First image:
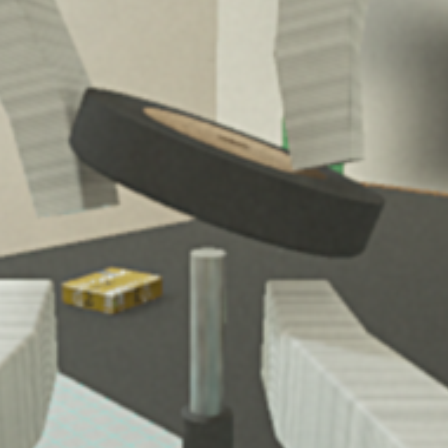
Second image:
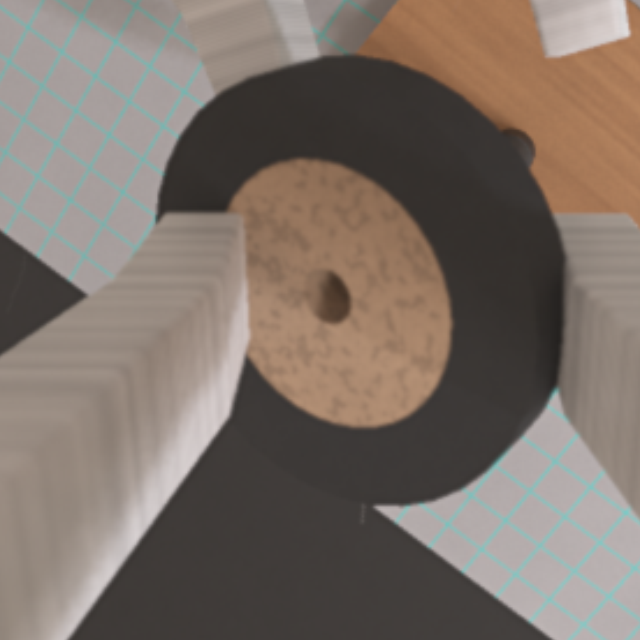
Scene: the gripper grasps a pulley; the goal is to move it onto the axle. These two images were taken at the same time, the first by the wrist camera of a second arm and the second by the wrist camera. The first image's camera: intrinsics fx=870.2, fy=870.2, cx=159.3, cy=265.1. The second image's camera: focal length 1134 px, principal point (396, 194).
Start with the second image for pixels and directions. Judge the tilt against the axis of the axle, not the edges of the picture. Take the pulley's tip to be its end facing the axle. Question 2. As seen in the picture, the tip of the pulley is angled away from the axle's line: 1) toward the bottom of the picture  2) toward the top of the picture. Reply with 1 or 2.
2
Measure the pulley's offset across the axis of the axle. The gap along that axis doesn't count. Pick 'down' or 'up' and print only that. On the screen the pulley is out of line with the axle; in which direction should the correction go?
down
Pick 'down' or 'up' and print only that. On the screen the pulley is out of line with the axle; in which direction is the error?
up
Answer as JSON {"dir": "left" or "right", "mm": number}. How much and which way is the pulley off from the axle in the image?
{"dir": "left", "mm": 2.9}
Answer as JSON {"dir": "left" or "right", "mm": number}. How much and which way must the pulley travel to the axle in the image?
{"dir": "right", "mm": 2.9}
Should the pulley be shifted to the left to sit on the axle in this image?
No
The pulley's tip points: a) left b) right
b
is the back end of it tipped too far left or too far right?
left
